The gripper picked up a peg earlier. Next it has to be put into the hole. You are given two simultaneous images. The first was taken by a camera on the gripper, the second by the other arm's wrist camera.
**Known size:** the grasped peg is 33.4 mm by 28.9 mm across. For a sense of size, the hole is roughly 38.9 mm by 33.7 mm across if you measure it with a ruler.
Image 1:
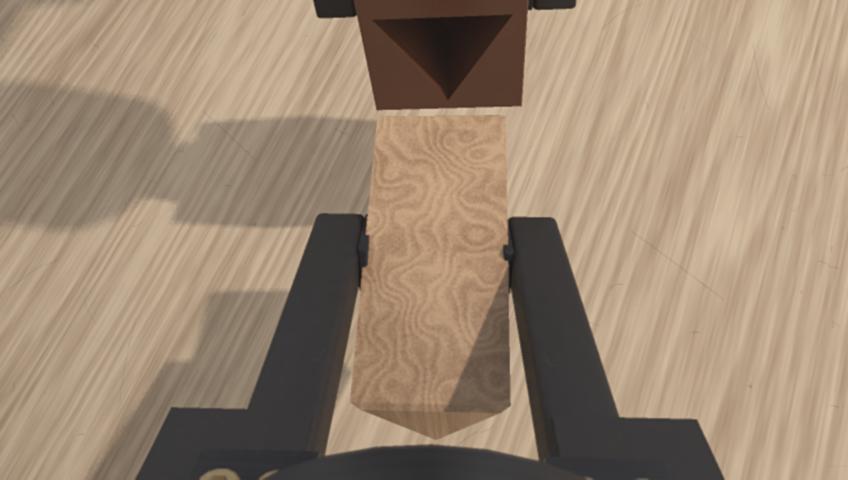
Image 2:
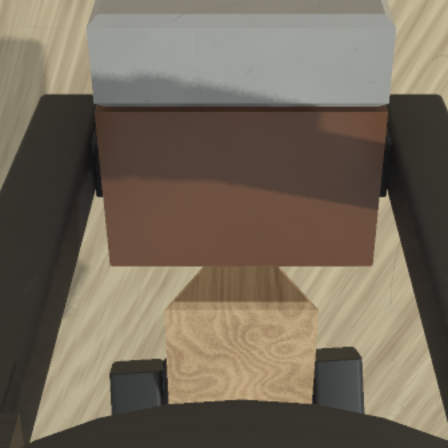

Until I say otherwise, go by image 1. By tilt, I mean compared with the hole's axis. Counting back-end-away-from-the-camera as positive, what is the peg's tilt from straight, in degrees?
2 degrees
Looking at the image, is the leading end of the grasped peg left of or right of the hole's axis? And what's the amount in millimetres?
0 mm
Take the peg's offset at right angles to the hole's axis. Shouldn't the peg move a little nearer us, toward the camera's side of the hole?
Yes
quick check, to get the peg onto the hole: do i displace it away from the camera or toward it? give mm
toward the camera, 4 mm
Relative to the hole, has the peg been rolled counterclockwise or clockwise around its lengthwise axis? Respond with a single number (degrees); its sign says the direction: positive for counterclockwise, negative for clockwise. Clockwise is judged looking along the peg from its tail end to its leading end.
-1
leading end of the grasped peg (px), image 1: (442, 135)
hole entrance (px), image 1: (444, 47)
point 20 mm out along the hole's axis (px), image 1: (442, 100)
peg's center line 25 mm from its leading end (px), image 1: (439, 213)
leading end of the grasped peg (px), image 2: (241, 275)
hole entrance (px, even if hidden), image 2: (241, 181)
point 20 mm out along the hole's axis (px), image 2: (241, 257)
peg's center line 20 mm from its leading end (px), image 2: (240, 338)
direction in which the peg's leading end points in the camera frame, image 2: [0.01, -0.83, -0.56]
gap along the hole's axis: 29 mm
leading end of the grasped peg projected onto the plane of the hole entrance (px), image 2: (241, 169)
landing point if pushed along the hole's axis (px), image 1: (444, 58)
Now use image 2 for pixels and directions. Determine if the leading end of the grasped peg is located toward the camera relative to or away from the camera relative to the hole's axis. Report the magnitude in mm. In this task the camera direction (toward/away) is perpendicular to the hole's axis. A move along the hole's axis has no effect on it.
4 mm away
